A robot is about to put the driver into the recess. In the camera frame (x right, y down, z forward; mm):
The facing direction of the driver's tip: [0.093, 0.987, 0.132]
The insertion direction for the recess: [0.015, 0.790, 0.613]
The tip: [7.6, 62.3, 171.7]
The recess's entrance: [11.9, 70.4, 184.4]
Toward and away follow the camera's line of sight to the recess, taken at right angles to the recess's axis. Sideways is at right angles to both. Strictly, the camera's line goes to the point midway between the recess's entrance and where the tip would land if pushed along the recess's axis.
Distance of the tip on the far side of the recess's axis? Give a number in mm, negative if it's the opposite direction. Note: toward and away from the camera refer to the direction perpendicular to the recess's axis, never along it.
-5.3
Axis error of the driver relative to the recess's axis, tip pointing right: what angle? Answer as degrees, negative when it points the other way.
7
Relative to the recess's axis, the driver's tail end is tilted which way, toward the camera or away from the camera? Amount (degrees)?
Away, 30°
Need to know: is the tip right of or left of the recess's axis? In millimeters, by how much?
Left, 3.7 mm
